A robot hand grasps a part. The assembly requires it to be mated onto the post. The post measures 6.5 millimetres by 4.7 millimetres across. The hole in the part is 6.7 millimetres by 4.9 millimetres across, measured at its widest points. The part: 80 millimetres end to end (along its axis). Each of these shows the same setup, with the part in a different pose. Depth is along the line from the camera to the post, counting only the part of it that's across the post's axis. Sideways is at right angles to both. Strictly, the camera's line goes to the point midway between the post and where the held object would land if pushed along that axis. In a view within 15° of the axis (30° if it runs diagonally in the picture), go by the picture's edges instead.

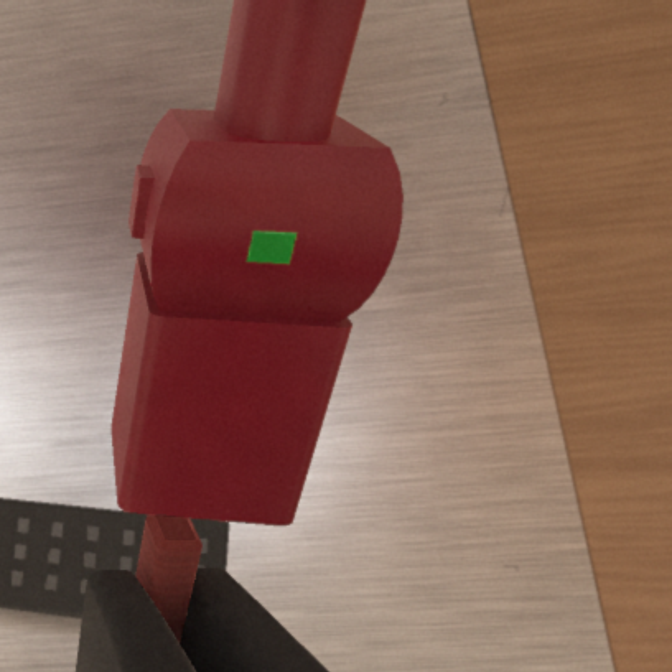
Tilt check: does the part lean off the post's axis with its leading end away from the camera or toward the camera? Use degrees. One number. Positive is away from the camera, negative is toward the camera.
-2
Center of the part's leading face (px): (193, 472)

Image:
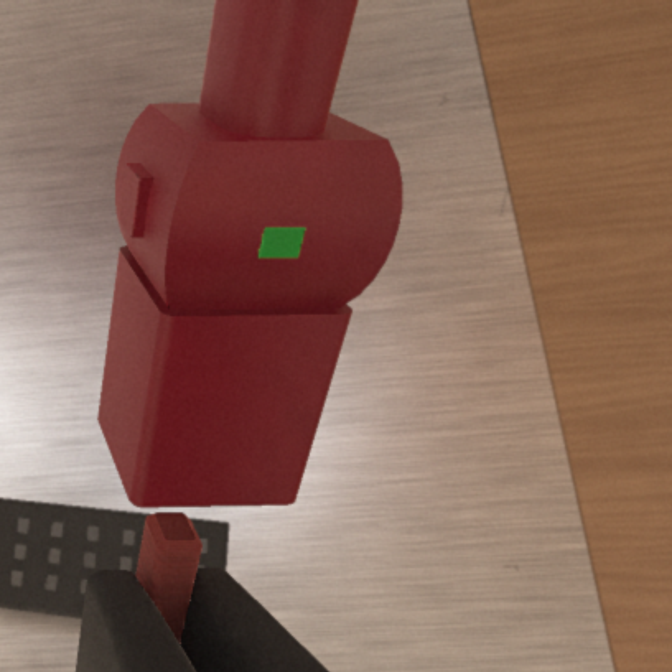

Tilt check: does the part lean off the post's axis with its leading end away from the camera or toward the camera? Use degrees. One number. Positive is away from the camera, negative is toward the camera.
0
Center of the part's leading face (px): (188, 458)

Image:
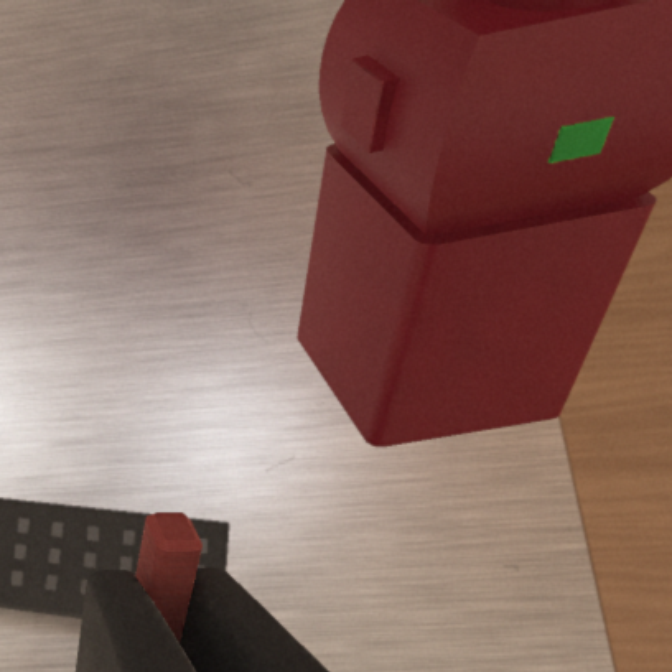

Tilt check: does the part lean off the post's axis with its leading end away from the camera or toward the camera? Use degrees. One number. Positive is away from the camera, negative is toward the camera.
13
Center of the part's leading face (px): (416, 373)
